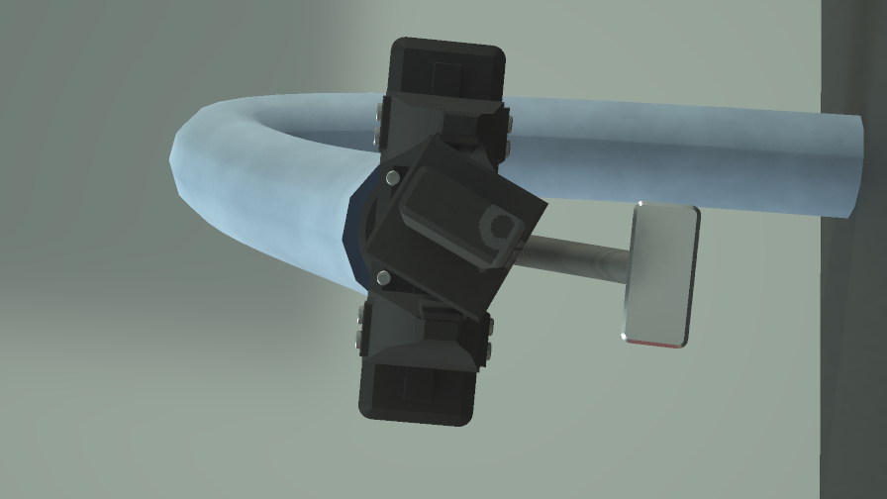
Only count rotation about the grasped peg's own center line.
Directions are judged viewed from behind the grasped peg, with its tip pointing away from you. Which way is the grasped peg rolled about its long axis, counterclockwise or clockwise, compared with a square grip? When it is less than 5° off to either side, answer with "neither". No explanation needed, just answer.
Counterclockwise
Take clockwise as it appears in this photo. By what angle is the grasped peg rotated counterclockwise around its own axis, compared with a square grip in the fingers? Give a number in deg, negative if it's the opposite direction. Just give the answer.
-24.9
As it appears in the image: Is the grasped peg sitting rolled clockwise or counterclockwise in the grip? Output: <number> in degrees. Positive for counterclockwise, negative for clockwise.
-24.9
